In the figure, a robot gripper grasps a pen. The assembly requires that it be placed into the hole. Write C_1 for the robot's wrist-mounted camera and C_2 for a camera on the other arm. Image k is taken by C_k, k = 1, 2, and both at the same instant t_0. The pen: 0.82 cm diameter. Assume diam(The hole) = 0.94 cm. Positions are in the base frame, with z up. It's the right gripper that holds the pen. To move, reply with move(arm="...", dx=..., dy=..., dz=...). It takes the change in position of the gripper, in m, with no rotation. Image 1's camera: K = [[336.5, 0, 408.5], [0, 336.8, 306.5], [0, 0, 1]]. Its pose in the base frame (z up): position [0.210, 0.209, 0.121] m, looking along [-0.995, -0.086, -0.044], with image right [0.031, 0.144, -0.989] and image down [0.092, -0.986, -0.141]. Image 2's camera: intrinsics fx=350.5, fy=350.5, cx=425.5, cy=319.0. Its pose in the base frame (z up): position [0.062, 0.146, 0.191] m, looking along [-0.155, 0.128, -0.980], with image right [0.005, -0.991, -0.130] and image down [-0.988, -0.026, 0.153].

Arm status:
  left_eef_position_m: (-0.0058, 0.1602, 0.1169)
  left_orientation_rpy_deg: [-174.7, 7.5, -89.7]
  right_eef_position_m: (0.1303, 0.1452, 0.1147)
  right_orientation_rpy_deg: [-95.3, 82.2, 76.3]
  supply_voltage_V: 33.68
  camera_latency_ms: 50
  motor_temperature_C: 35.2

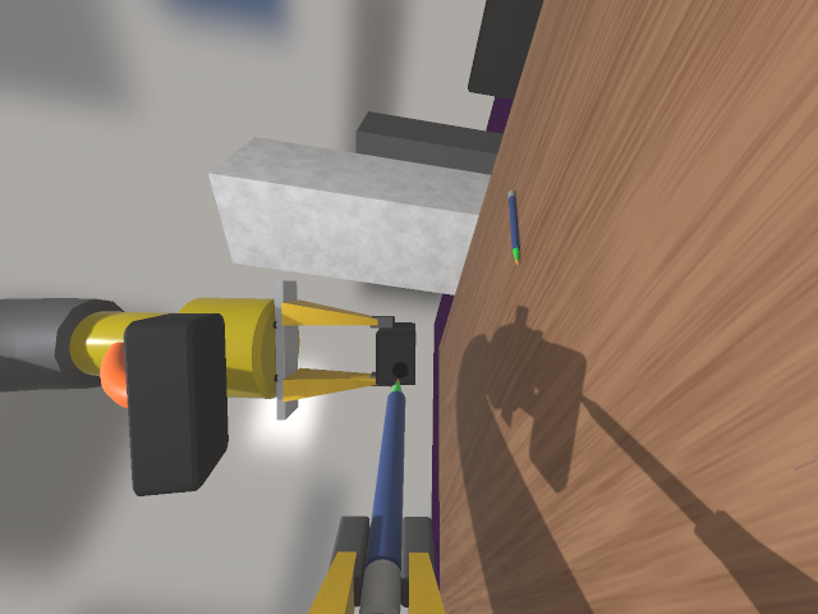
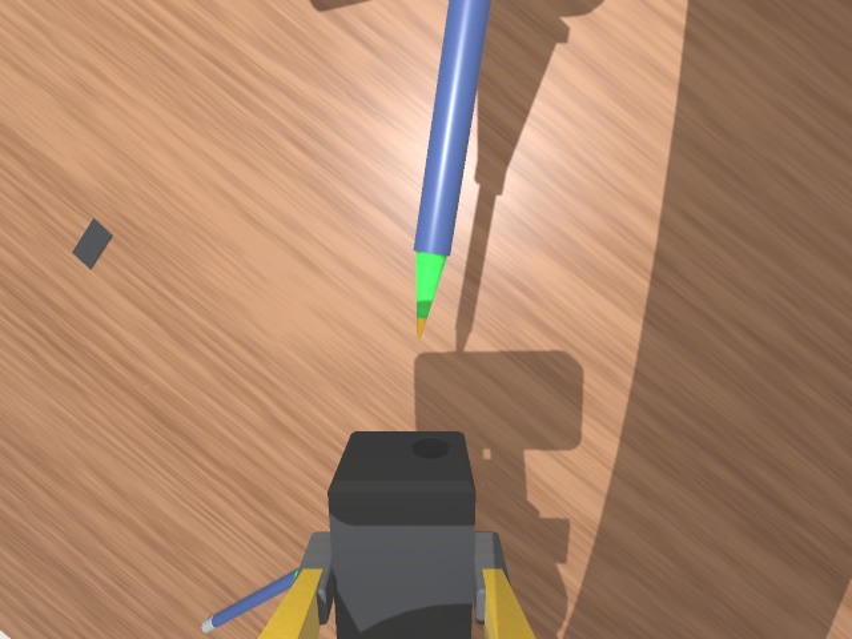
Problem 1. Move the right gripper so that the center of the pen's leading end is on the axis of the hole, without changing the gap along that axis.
move(arm="right", dx=0.0000, dy=-0.0027, dz=-0.0006)
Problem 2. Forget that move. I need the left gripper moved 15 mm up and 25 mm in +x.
move(arm="left", dx=0.0250, dy=0.0000, dz=0.0150)
